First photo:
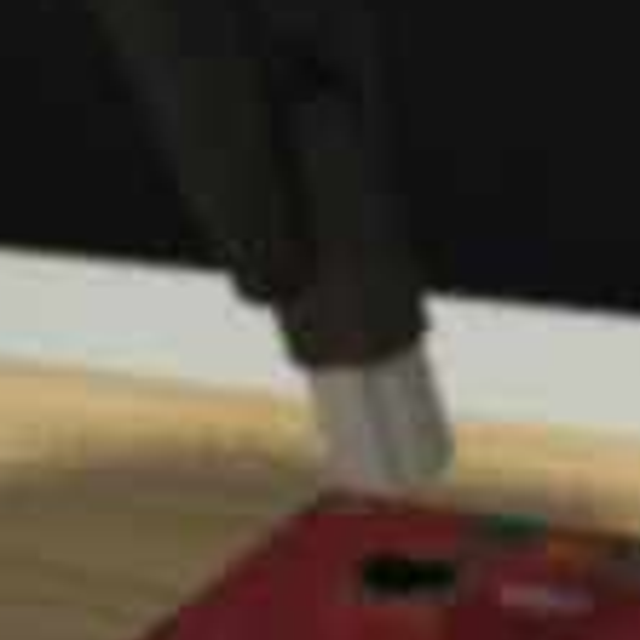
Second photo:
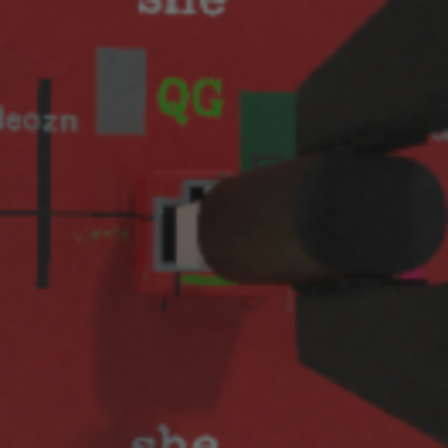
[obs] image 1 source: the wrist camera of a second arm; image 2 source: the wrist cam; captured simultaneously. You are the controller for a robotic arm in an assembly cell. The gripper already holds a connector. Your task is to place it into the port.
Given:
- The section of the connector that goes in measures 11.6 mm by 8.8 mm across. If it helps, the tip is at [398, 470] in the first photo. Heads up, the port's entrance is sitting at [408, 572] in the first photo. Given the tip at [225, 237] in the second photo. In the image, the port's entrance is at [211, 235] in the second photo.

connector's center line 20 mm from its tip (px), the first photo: [347, 304]
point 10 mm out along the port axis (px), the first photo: [401, 492]
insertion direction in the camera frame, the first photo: [0.10, 0.88, 0.46]
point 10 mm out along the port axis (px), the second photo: [221, 237]
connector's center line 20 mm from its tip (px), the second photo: [284, 227]
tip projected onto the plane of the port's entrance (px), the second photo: [212, 234]
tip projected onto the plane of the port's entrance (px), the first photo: [407, 573]
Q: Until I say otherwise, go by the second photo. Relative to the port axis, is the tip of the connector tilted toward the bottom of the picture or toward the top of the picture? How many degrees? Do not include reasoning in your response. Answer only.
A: 5 deg down
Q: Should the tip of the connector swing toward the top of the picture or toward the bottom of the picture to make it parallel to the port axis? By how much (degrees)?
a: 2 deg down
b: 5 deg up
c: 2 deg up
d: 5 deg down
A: b
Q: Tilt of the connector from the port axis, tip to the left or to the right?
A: left
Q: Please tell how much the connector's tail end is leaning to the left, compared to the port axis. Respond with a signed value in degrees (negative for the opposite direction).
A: -10
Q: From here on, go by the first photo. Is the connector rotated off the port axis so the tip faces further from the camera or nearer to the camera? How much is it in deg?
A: 1 deg nearer
